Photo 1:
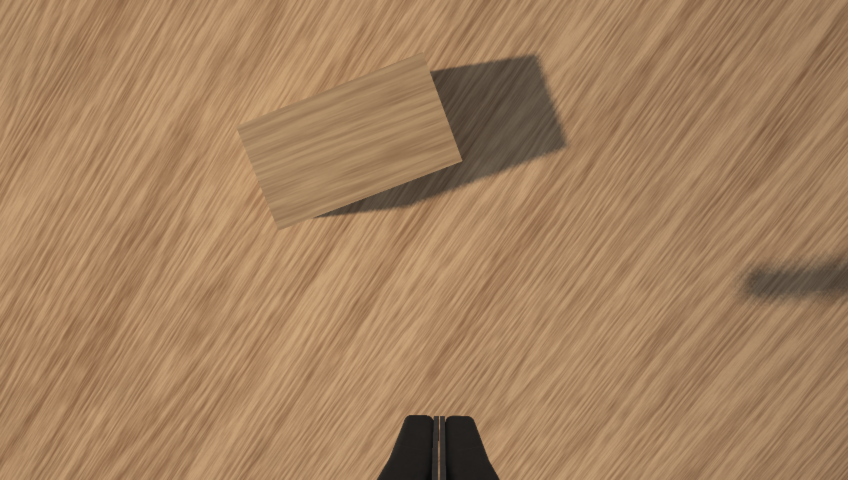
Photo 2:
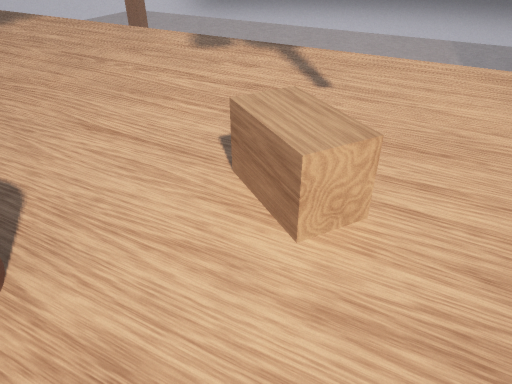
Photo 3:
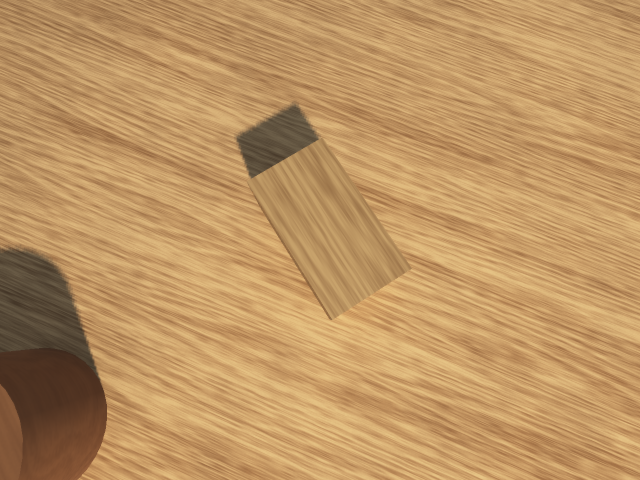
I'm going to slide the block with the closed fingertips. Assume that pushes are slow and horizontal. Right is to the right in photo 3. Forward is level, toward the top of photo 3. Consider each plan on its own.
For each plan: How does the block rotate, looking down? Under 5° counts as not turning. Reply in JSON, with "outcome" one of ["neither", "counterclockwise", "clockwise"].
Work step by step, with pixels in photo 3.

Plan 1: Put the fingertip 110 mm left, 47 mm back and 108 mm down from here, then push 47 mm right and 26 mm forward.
Center of mass: (326, 234)
Path: (227, 242) to (322, 193)
Looking along the push, its line passes 22 mm left of the center of mass.
Pushing on the left turns it clockwise.
Answer: {"outcome": "clockwise"}

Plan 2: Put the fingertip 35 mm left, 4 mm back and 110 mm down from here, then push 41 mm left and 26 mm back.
Center of mass: (326, 234)
Path: (376, 165) to (297, 212)
Looking along the push, its line passes 20 mm right of the center of mass.
Pushing on the right turns it counterclockwise.
Answer: {"outcome": "counterclockwise"}

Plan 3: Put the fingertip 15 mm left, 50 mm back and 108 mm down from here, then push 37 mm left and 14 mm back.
Center of mass: (326, 234)
Path: (418, 249) to (344, 278)
Looking along the push, its line passes 21 mm left of the center of mass.
Pushing on the left turns it clockwise.
Answer: {"outcome": "clockwise"}

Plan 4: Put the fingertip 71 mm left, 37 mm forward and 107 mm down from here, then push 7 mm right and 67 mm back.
Center of mass: (326, 234)
Path: (308, 90) to (321, 209)
Looking along the push, its line passes 1 mm right of the center of mass.
That leaves almost no lever to turn it.
Answer: {"outcome": "neither"}

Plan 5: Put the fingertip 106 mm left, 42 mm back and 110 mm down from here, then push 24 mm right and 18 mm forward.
Center of mass: (326, 234)
Path: (238, 234) to (287, 201)
Looking along the push, its line passes 28 mm left of the center of mass.
Pushing on the left turns it clockwise.
Answer: {"outcome": "clockwise"}
